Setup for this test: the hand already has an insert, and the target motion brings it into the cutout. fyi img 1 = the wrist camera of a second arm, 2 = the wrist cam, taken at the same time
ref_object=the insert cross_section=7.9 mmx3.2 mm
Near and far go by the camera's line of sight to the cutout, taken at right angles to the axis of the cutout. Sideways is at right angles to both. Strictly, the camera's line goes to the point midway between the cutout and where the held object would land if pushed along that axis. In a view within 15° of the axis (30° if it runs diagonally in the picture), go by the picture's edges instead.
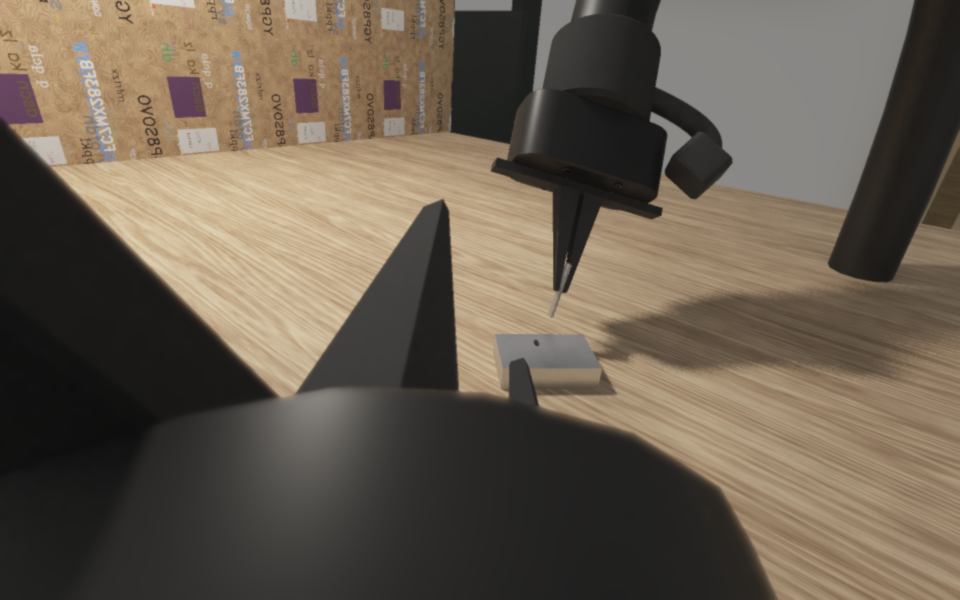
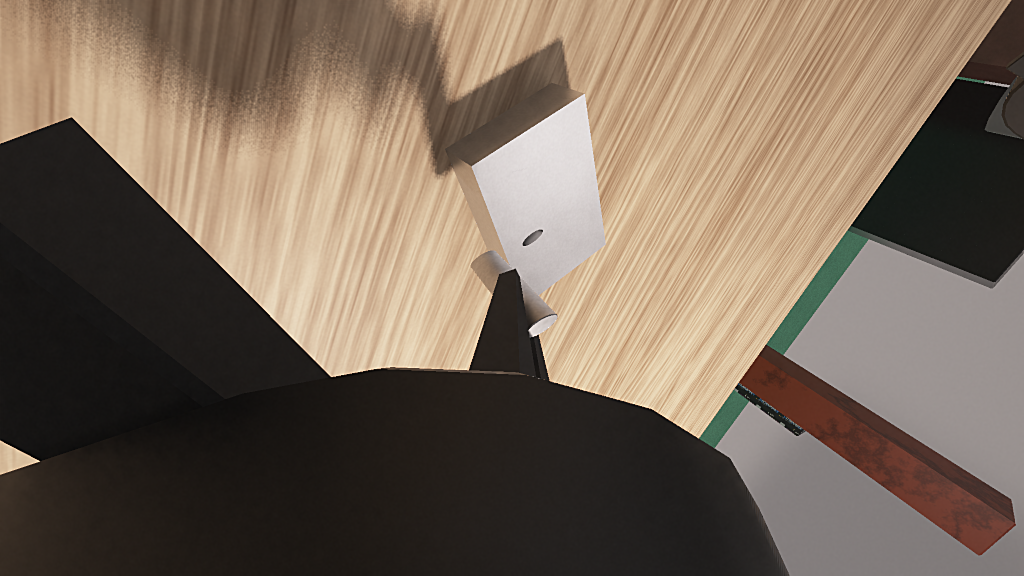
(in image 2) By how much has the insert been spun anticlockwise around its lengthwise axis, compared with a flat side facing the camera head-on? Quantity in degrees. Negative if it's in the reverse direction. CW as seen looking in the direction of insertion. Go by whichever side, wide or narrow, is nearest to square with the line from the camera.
-10
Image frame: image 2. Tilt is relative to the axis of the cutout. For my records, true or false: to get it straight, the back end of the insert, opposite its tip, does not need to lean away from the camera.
False
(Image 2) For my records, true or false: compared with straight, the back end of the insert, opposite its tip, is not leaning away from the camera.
True
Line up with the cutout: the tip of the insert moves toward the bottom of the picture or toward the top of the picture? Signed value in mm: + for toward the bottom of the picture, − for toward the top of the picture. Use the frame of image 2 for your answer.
-13.4
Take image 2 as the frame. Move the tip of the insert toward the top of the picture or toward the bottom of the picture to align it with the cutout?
Up
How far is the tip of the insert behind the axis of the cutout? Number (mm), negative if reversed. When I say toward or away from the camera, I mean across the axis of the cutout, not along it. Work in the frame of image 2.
-18.6
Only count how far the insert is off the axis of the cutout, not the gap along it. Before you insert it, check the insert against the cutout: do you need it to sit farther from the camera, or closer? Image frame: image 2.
Farther
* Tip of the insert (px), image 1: (550, 316)
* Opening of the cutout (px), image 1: (536, 342)
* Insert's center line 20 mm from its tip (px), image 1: (560, 287)
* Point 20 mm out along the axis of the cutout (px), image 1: (540, 313)
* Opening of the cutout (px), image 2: (532, 237)
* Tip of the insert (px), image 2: (483, 259)
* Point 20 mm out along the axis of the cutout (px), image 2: (576, 269)
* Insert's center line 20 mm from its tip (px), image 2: (511, 292)
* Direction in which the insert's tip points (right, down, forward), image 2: [-0.38, -0.43, 0.82]
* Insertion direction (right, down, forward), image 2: [-0.57, -0.51, 0.64]
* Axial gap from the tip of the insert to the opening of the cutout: 7.9 mm
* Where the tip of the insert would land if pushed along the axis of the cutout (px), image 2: (468, 245)
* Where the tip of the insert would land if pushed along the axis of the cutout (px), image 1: (548, 326)
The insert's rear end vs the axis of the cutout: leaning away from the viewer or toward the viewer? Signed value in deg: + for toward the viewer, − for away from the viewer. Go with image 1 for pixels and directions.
-12
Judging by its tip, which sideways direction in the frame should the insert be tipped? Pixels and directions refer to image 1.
Right
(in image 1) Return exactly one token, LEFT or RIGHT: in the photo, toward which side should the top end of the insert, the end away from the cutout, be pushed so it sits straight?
LEFT
